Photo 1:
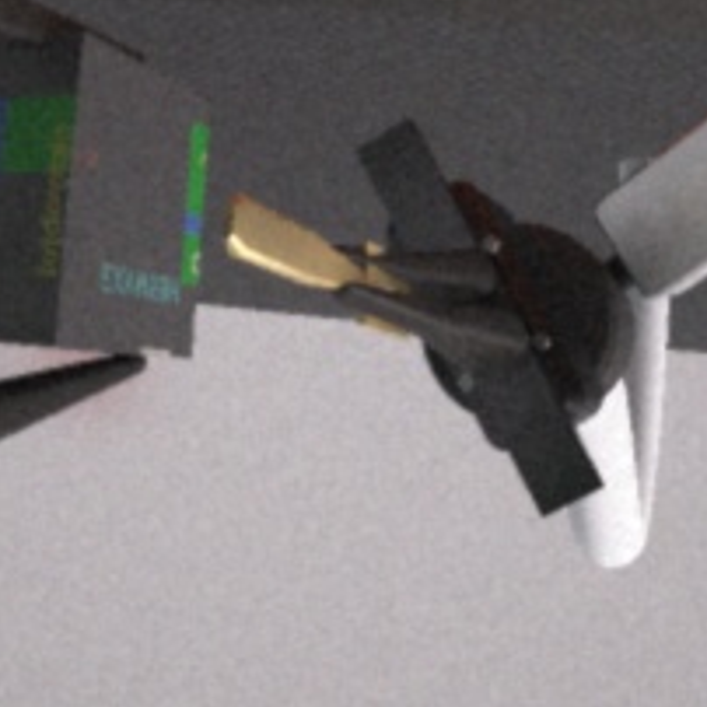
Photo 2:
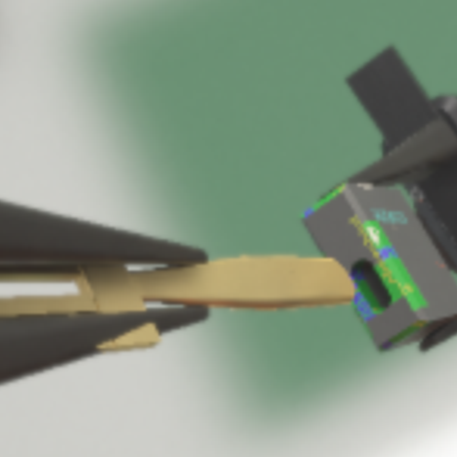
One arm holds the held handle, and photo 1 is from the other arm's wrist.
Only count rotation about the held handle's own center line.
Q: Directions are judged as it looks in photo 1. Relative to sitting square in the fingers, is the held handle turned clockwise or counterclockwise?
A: Clockwise
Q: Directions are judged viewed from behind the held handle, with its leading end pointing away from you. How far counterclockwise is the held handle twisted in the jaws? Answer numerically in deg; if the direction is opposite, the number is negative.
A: 29
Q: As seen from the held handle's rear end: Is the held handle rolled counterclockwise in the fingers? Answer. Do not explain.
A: Yes
